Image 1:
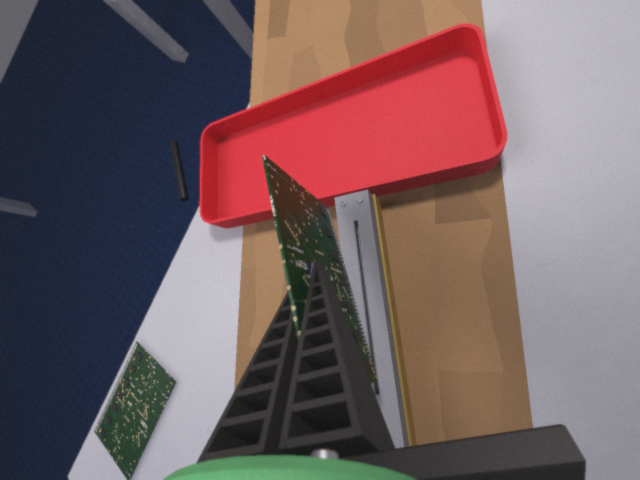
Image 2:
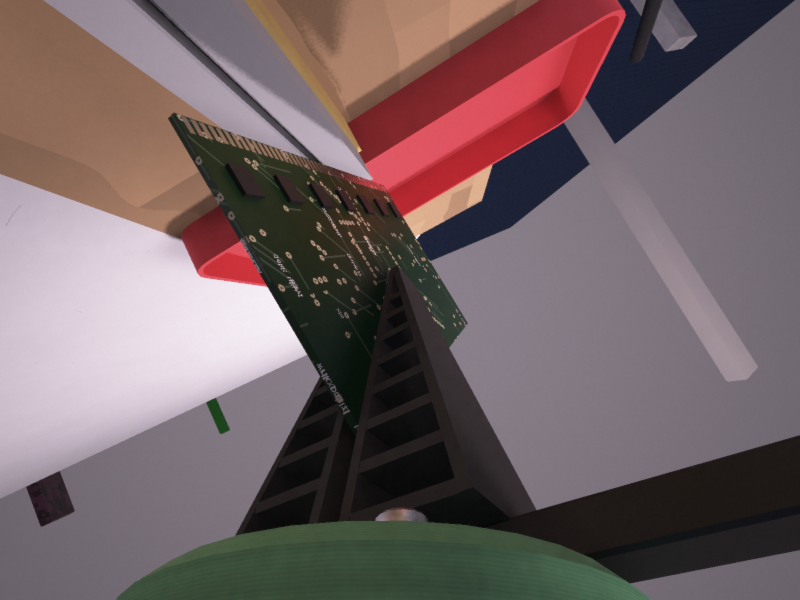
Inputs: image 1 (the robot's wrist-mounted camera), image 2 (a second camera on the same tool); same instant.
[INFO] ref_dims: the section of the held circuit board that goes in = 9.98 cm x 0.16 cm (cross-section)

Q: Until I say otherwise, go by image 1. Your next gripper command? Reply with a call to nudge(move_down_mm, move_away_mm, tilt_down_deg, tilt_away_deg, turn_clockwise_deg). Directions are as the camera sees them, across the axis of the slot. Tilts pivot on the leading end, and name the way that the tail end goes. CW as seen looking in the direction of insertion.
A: nudge(10.2, -6.0, 5, -3, 11)
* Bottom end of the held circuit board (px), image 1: (348, 284)
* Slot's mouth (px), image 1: (365, 302)
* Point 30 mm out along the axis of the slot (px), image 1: (350, 303)
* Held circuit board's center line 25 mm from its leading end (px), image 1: (330, 277)
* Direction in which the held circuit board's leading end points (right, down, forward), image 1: [0.44, 0.25, 0.86]
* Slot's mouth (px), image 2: (266, 116)
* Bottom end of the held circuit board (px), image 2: (319, 164)
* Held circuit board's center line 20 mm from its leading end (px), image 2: (354, 223)
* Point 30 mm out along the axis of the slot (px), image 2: (314, 211)
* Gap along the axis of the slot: 0.0139 m
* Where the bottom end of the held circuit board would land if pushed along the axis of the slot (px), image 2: (298, 125)
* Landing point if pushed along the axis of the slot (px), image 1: (355, 284)
